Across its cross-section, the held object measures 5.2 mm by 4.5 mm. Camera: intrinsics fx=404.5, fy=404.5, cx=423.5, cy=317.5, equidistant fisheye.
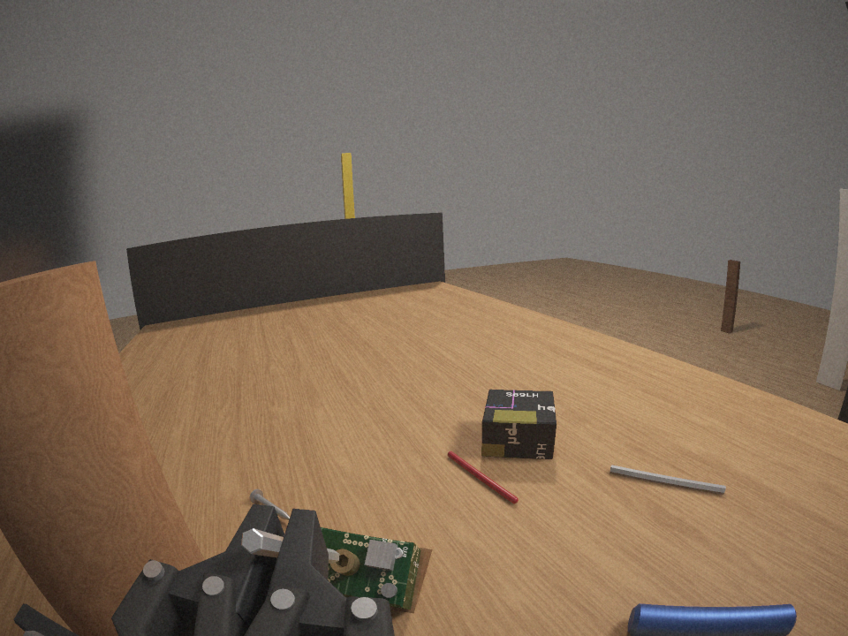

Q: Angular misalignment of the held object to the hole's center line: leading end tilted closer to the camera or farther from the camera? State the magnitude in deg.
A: farther, 11 degrees
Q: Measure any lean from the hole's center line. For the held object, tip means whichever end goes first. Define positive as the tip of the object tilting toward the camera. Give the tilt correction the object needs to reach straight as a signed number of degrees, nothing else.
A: 11
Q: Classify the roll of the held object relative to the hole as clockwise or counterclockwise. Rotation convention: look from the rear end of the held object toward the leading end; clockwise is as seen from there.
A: counterclockwise
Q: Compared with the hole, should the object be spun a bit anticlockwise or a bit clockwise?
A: clockwise
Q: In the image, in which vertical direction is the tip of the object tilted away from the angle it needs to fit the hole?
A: Up
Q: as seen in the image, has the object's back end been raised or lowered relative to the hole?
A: it's been lowered.
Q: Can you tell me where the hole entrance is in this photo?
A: (341, 560)
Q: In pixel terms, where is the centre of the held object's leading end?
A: (333, 556)
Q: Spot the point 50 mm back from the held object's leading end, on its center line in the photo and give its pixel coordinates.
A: (289, 549)
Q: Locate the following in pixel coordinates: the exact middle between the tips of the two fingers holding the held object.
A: (291, 531)
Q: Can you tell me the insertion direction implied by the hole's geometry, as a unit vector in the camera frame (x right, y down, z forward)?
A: [0.15, 0.69, 0.71]
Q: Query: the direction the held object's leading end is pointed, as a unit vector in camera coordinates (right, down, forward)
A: [0.01, 0.58, 0.82]
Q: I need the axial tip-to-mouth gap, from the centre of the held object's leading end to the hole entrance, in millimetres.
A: 9.3 mm
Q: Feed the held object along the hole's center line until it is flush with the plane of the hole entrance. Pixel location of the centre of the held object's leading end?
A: (341, 561)
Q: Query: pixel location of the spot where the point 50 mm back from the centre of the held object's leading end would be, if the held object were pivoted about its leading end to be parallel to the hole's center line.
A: (266, 517)
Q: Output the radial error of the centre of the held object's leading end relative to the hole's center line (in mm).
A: 0.1 mm
